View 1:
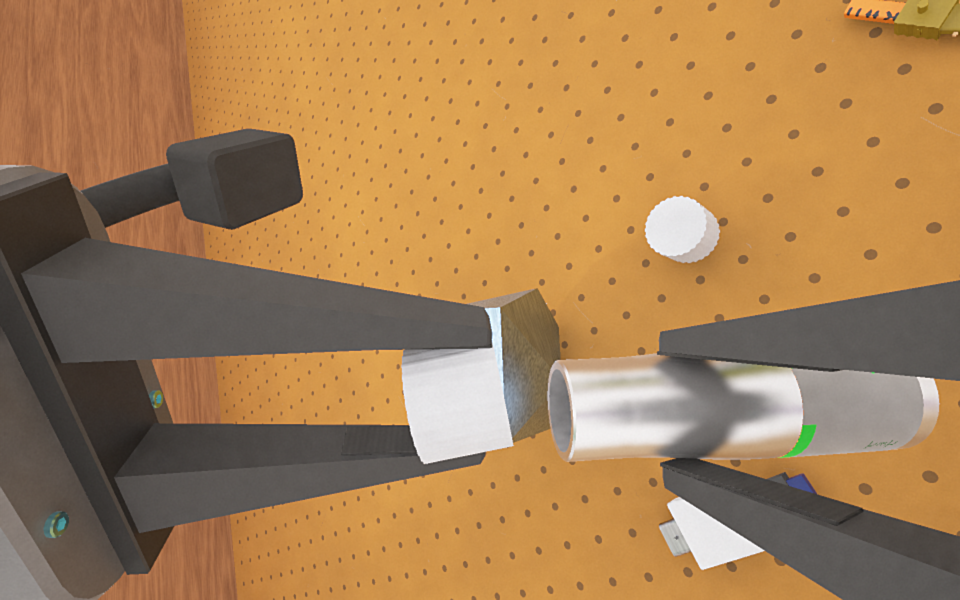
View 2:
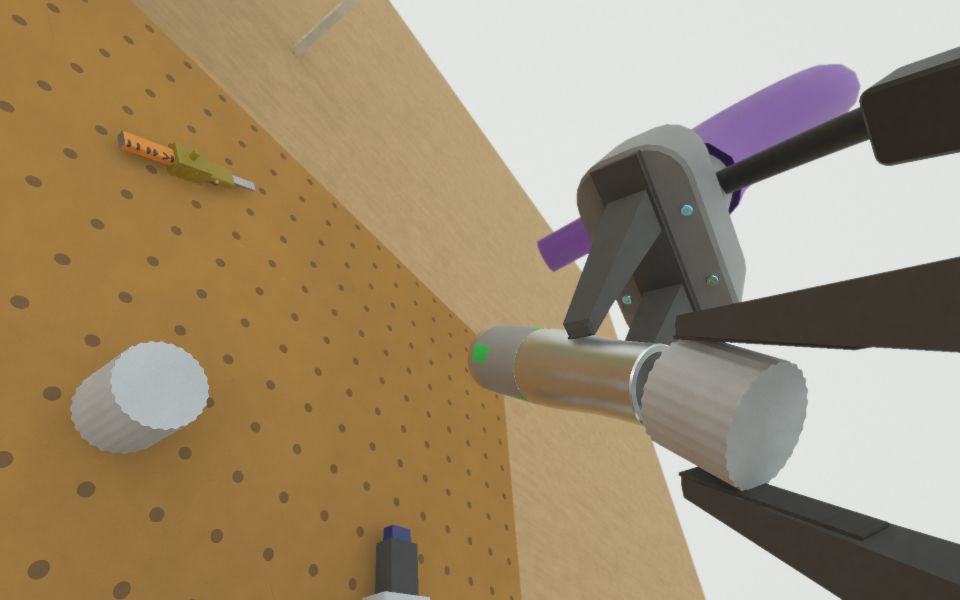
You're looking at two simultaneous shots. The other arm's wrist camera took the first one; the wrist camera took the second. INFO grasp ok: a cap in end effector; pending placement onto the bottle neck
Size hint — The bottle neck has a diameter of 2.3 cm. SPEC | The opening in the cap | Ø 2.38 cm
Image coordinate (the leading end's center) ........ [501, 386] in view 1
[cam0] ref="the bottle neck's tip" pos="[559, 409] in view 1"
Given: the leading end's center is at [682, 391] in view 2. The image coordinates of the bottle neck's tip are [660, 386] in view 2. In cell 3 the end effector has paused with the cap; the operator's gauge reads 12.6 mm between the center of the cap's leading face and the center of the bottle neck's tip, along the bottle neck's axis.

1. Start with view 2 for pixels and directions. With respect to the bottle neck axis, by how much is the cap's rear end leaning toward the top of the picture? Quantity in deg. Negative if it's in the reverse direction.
-11.4
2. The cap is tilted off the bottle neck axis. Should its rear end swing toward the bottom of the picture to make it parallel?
no
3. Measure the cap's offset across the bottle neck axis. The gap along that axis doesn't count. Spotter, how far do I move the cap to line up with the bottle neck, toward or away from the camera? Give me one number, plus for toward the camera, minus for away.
-8 mm
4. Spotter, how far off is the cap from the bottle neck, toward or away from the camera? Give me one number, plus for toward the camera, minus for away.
+8 mm
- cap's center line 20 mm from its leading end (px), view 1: [419, 403]
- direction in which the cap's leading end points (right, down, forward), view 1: [0.98, -0.20, 0.01]
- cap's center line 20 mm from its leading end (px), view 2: [765, 425]
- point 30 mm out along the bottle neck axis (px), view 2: [774, 406]
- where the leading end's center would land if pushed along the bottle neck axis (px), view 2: [641, 383]
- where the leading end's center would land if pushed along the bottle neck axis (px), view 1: [552, 384]
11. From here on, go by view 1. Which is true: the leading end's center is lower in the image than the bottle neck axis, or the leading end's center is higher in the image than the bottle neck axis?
higher
